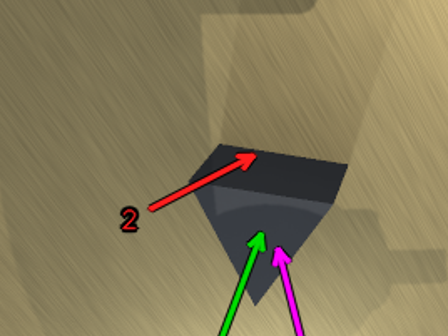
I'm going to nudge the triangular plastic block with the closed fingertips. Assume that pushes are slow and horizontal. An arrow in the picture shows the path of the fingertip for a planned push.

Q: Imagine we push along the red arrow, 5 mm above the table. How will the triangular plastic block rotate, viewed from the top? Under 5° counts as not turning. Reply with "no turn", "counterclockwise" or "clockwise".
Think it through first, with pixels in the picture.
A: The push goes from [151, 208] to [252, 156].
In the picture, it goes mostly right.
The center of mass is at [271, 210]. Projected to the push's height, it's at [278, 196].
The push's line passes above the center of mass.
Pushing right, above the center of mass, turns it clockwise.
Answer: clockwise
